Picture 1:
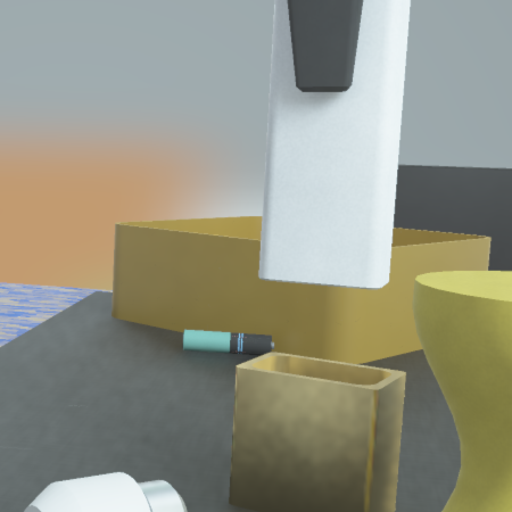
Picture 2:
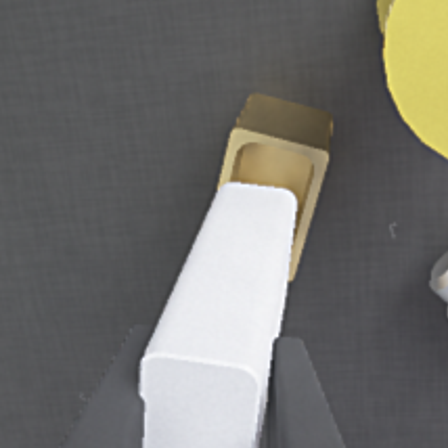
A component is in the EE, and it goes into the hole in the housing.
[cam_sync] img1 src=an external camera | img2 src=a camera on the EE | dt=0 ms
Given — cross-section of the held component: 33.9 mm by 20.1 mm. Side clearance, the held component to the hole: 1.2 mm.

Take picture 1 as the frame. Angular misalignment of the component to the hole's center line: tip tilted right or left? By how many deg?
0°
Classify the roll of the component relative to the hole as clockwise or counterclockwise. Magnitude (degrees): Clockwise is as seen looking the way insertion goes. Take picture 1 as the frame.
Counterclockwise, 8°
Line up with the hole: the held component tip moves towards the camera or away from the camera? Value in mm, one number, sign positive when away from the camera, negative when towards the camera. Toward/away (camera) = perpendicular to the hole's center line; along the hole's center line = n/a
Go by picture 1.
0
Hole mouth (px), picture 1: (320, 369)
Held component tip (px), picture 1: (323, 280)
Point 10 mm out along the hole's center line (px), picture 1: (323, 335)
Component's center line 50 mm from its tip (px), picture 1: (335, 102)
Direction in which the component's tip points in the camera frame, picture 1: [-0.03, 0.99, 0.14]
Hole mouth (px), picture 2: (263, 207)
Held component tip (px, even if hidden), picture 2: (251, 246)
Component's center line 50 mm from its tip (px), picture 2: (223, 345)
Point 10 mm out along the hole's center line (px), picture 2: (259, 220)
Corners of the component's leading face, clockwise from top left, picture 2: (220, 182), (295, 191), (281, 307), (211, 298)
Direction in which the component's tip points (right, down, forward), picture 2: [0.15, -0.42, 0.90]
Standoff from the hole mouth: 26 mm
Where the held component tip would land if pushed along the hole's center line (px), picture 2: (262, 210)
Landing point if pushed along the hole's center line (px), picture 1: (317, 368)
